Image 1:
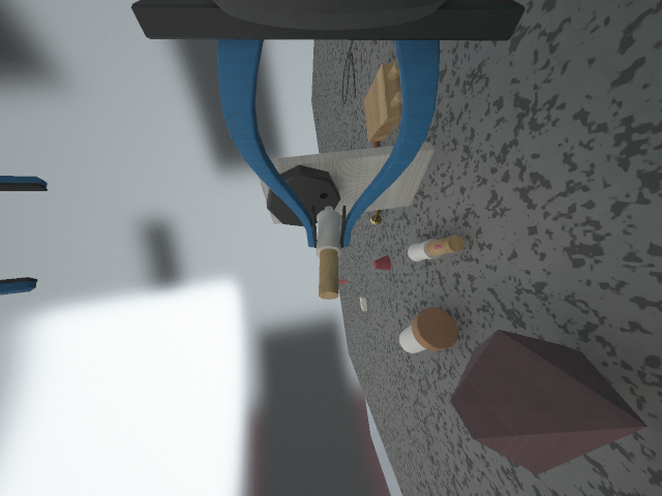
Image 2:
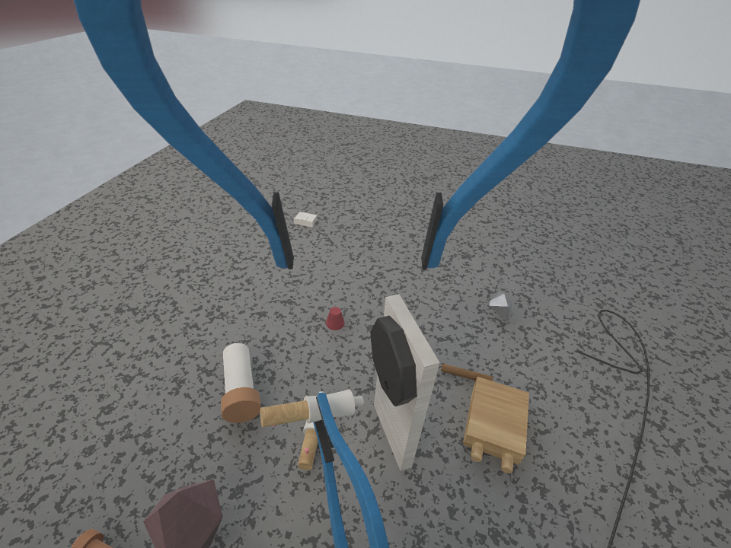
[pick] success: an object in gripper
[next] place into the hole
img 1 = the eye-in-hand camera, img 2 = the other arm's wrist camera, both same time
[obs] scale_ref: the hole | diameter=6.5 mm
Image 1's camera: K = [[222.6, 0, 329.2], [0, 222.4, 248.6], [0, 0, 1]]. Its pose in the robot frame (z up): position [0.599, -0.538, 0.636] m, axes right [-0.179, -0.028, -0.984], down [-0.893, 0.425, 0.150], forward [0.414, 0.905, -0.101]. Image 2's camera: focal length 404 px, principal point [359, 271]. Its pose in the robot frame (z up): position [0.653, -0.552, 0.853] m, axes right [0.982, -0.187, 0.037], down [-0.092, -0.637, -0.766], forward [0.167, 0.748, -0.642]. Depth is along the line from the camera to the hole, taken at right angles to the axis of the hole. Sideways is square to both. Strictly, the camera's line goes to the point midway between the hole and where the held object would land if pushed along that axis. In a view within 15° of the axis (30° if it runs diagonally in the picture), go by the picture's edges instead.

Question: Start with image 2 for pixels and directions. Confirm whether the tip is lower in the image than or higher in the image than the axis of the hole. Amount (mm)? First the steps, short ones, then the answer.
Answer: Tip at [362, 400], hole at [386, 385]
Gap along the axis ≈ 19.7 mm
Pushed straight in, it lands at [389, 392]
Its miss has a component of 8.2 px down in the image
Scale that way ≈ 1.53 px/mm
Offset = 8.2 / 1.53 = 5.4 mm
Answer: lower, 5.4 mm
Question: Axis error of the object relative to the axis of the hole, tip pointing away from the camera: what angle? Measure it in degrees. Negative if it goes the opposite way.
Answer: 9
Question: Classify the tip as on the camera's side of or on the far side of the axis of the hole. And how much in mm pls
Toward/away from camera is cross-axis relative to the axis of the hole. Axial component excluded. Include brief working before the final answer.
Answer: Image 2: tip at [362, 400], hole at [386, 385]
Image 1: tip at [328, 208], hole at [323, 195]
Let g be the gap along the axis, d the offset away from image 2's camera, and s the offset downward in image 2
s ≈ 5.3 mm
In image 2 it looks 18.2 mm out along the axis: 0.96 g + 0.27 d = 18.2
In image 1 it looks 1.3 mm across the axis (right is positive): 0.77 d + 0.64 s = 1.3
Solving: g = 19.7 mm, d = -2.7 mm
Answer: camera's side, 2.7 mm
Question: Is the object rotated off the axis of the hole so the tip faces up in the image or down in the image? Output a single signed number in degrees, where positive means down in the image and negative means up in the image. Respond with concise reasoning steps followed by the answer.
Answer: Tip at [362, 400]
50 mm back along its center line: [287, 413]
If it were straight, that would be at [286, 421]
The difference has a component of 7.7 px up in the image
At about 1.68 px/mm, that's 7.7 / 1.68 = 4.6 mm
Its back end leans asin(4.6 / 50) = 5° that way, so its tip points down in the image
Answer: 5
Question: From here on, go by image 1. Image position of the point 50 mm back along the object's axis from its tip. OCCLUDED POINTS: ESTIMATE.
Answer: [328, 271]
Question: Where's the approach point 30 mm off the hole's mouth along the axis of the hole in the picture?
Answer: [330, 225]
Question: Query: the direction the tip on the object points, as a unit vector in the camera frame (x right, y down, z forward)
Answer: [0.00, -0.84, 0.54]
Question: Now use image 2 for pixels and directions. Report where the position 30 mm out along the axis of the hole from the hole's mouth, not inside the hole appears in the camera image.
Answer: [344, 396]
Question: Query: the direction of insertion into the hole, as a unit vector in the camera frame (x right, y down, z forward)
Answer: [0.95, -0.18, 0.27]
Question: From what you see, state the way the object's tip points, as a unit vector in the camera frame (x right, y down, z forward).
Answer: [0.93, -0.04, 0.38]
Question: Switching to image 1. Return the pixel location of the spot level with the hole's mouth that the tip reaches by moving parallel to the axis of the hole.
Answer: [324, 190]
